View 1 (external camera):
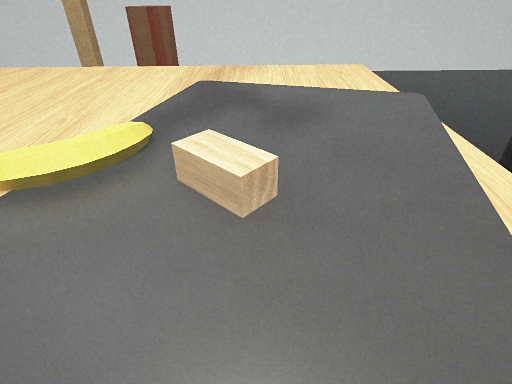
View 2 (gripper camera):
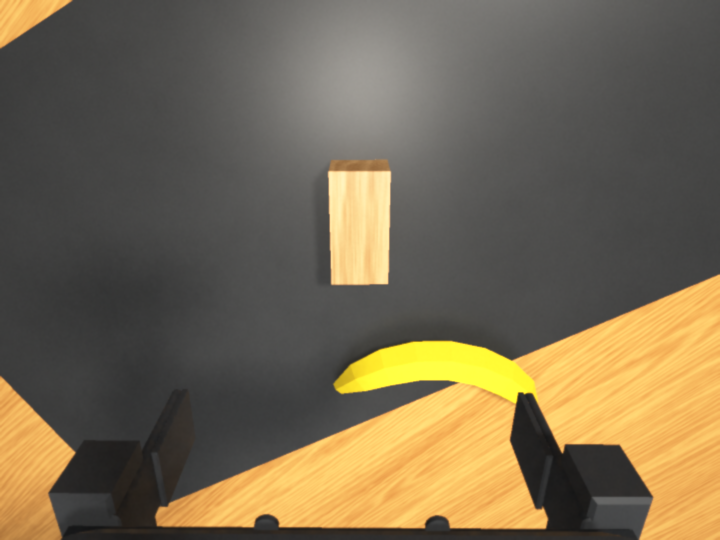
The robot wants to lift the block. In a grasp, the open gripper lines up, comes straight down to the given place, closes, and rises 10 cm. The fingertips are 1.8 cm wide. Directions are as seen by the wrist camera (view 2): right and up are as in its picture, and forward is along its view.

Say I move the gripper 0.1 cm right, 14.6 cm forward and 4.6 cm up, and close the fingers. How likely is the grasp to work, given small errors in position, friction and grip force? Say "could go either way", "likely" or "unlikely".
likely

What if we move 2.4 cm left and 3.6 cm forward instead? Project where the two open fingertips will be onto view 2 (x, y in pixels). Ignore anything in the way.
(158, 386) and (419, 388)

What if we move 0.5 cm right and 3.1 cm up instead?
(210, 310) and (531, 313)
